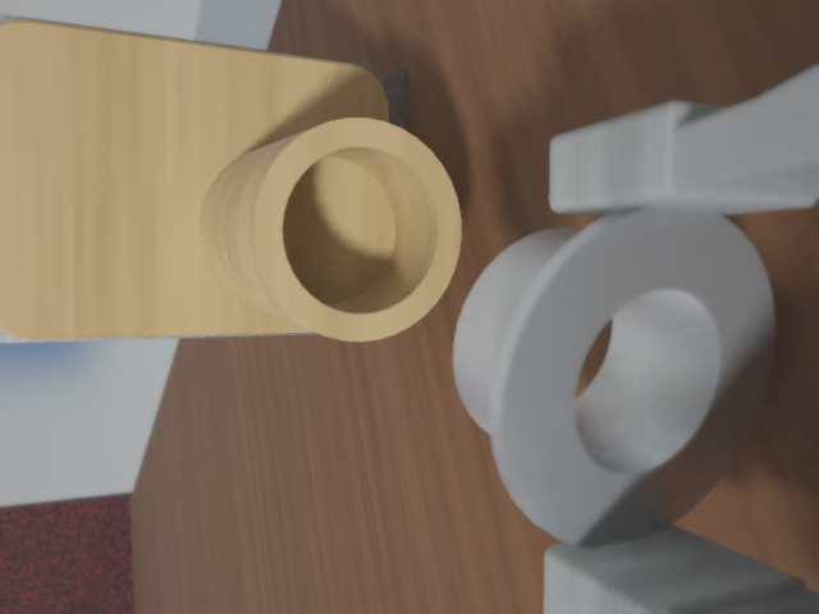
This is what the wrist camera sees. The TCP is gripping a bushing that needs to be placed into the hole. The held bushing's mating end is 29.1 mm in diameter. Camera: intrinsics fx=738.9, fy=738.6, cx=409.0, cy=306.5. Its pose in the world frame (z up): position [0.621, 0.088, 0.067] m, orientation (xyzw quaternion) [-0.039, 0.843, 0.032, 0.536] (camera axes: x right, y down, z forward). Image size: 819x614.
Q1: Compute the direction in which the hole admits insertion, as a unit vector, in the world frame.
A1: [1.00, 0.00, 0.00]

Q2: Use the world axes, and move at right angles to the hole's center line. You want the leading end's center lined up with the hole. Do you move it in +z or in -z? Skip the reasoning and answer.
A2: +z

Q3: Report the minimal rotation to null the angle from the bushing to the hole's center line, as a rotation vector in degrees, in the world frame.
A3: [0, 3, 8]

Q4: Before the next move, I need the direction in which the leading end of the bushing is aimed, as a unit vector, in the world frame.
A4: [0.99, -0.14, 0.04]

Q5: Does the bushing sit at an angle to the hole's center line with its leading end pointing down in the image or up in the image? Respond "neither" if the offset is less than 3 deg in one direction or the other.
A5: up

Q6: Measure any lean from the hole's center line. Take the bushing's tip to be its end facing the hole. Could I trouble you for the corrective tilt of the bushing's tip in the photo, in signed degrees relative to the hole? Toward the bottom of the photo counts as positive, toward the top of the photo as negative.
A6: +8°

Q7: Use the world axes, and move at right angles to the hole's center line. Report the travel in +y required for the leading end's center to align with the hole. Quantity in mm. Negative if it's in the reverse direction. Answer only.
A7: -13.3

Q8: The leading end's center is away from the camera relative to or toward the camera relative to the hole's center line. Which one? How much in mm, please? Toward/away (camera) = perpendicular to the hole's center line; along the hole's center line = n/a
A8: away, 10.7 mm

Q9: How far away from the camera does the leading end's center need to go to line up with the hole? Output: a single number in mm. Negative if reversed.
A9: -10.7

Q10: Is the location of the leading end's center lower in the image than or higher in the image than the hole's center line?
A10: lower

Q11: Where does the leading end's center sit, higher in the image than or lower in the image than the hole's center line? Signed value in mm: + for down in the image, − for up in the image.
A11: 12.1

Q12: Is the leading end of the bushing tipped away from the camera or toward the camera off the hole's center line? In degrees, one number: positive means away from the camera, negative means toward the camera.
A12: -3

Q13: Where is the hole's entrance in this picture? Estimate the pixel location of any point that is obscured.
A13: (363, 231)

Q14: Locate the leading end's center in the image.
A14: (549, 339)

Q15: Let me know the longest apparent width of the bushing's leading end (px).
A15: 223 px

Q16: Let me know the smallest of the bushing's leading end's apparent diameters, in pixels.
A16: 171 px

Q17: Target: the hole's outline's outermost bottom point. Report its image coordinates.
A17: (352, 313)

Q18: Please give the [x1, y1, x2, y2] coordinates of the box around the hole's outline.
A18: [283, 146, 437, 313]

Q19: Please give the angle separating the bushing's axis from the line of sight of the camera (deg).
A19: 41 deg

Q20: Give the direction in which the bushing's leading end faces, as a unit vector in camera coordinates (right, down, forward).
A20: [-0.45, -0.24, 0.86]

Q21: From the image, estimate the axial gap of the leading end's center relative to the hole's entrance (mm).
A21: 43.4 mm

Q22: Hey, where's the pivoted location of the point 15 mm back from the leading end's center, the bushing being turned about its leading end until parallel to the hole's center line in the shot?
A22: (629, 357)

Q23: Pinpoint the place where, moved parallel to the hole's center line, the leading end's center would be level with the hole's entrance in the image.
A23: (409, 305)

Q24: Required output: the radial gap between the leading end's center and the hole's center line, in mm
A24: 16.2 mm
